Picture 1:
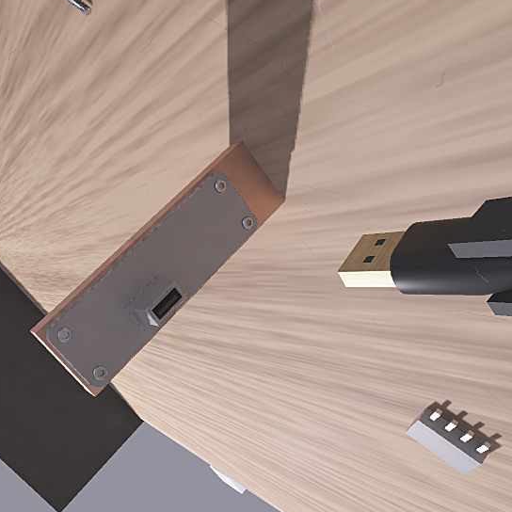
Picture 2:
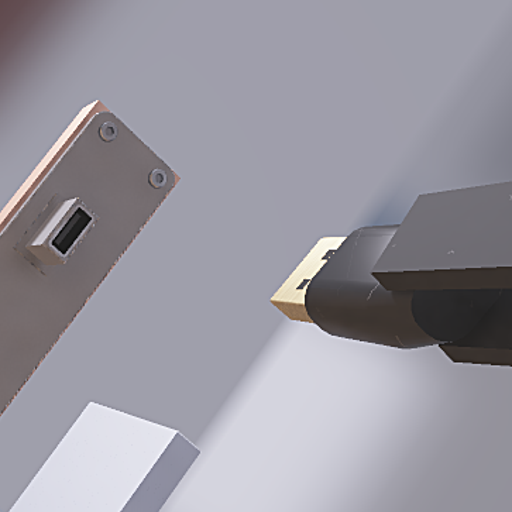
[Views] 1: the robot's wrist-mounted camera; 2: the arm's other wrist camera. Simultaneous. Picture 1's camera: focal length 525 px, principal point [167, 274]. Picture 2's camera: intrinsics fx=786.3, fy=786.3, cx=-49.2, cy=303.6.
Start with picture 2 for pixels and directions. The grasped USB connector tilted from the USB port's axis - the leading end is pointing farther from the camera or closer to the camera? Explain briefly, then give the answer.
Leading end at [306, 278]
10 mm back along its center line: [344, 281]
If it were straight, that would be at [357, 278]
The difference has a component of 12.1 px closer to the camera
At about 6.41 px/mm, that's 12.1 / 6.41 = 1.9 mm
Its rear end leans asin(1.9 / 10) = 11° that way, so its leading end points farther from the camera
=> farther
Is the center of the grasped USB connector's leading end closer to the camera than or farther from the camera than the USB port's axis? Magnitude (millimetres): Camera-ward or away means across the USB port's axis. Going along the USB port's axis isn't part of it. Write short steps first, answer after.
Picture 2: leading end at [306, 278], USB port at [71, 230]
Picture 1: leading end at [354, 260], USB port at [167, 303]
Let g be the gap along the axis, d the offset away from picture 2's camera, and s the offset downward in picture 2
s ≈ 13.1 mm
In picture 2 it looks 32.0 mm out along the axis: 0.39 g + 0.92 d - 0.08 s = 32.0
In picture 1 it looks 37.9 mm out along the axis: 0.42 g - 0.91 d - 0.06 s = 37.9
Solving: g = 88.6 mm, d = -1.6 mm
=> 1.6 mm closer
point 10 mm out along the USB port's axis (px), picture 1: [179, 304]
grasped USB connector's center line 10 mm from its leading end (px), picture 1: [399, 258]
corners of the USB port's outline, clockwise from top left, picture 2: [79, 206], [92, 218], [63, 255], [50, 243]
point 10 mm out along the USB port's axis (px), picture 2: [87, 227]
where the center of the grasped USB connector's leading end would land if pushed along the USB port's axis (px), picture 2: [69, 282]
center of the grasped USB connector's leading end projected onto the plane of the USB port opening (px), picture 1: [173, 267]
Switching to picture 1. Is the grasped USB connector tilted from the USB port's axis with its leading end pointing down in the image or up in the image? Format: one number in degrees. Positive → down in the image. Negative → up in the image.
1
